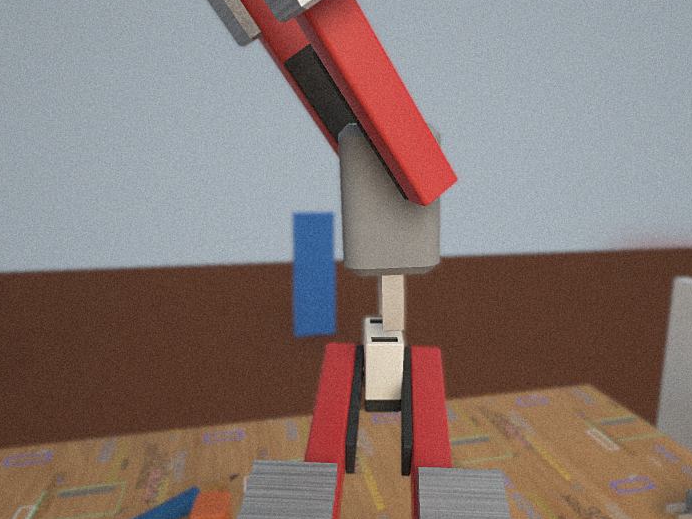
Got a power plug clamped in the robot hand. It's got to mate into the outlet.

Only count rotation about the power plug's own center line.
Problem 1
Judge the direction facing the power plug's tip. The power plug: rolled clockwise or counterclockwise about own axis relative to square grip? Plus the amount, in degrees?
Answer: 18° counterclockwise
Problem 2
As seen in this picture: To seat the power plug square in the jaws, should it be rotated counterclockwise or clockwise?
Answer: counterclockwise
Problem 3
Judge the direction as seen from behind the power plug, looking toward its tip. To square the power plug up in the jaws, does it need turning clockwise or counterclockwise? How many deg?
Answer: 18° counterclockwise
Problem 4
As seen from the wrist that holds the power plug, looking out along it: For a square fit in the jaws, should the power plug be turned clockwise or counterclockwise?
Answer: counterclockwise
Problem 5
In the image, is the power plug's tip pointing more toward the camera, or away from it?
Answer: away
